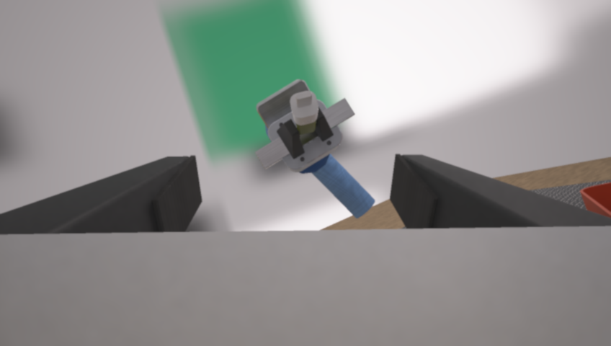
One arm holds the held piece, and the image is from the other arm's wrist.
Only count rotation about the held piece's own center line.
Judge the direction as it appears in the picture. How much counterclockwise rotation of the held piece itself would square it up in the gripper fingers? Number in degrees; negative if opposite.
17

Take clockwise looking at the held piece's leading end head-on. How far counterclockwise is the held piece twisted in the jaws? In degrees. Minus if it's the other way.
-17
